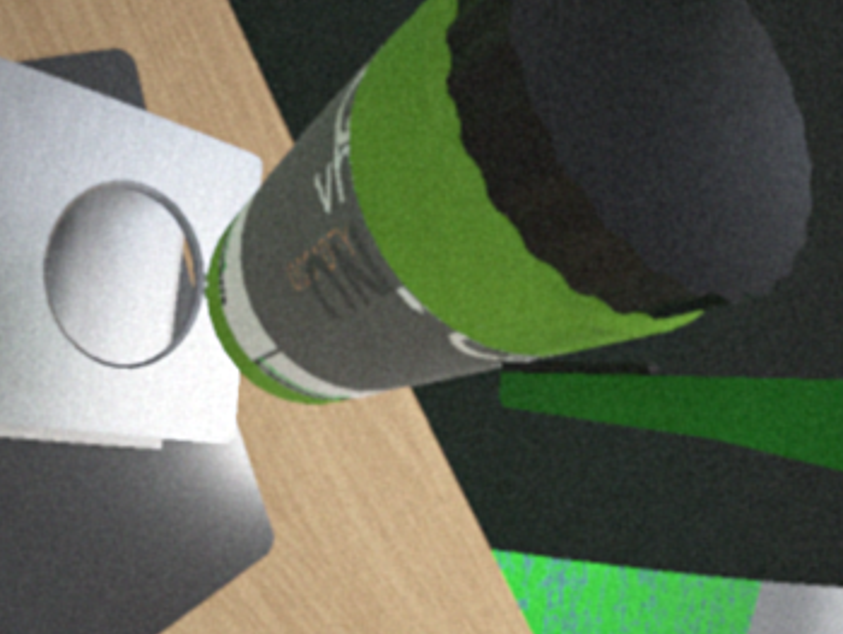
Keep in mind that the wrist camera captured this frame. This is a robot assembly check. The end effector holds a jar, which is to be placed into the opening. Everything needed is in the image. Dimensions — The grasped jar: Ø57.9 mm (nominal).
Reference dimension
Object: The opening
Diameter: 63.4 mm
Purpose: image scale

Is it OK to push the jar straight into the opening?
No. Swing the jar's back end 11° toward the bottom of the picture and 21° further from the camera, pivoting on its leading end. Move the jar 16.7 mm toward the top of the picture and 2.2 mm nearer to the camera. Then slide it straight in.

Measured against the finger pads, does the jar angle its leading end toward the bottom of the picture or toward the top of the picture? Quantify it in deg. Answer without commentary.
down, 7°
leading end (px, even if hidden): (309, 296)
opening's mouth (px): (129, 273)
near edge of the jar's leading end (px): (215, 322)
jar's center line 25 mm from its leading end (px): (346, 273)
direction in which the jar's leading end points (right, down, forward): [-0.53, 0.10, 0.84]
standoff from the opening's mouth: 88.8 mm
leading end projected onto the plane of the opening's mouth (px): (142, 319)
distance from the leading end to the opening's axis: 16.8 mm
